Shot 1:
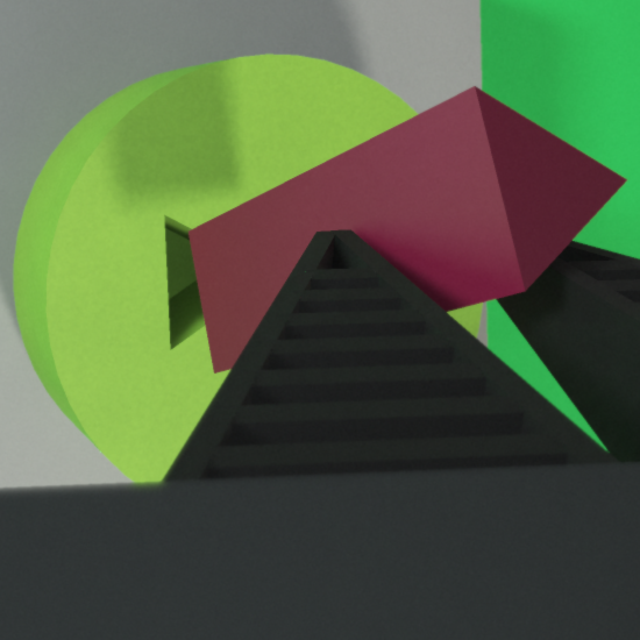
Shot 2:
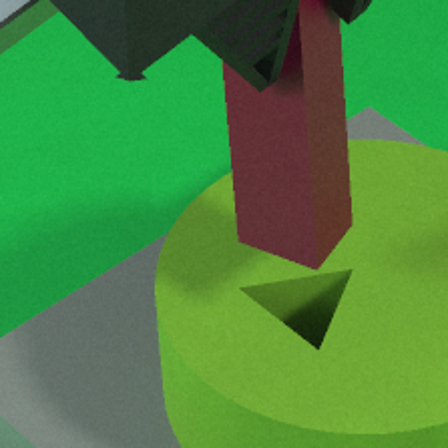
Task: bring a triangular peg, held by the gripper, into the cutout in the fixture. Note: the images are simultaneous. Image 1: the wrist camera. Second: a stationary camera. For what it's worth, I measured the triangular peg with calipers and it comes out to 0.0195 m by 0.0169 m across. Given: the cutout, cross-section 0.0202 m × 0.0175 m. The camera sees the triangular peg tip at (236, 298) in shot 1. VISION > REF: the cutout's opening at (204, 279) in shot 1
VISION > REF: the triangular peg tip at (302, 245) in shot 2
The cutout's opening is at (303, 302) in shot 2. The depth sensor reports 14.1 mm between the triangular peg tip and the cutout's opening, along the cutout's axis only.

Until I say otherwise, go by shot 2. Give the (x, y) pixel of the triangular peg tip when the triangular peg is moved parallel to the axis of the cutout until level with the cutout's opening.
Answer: (303, 306)

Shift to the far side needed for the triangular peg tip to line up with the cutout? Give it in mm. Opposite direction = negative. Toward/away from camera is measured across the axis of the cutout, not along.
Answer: 1.1

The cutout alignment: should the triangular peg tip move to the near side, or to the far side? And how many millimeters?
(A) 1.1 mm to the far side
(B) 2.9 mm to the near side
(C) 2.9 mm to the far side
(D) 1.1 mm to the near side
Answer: A

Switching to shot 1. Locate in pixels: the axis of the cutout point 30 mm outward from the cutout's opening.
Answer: (290, 309)

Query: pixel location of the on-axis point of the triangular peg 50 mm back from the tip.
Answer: (508, 197)

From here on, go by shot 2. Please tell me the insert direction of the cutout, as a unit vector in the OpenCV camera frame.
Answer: [0.02, 0.61, 0.79]

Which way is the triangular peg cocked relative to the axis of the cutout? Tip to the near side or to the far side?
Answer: near side

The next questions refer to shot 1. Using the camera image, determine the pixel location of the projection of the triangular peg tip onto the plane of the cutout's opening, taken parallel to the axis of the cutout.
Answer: (200, 285)

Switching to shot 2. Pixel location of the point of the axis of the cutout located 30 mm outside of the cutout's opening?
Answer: (302, 167)

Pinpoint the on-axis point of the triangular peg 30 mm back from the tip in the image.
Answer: (289, 66)
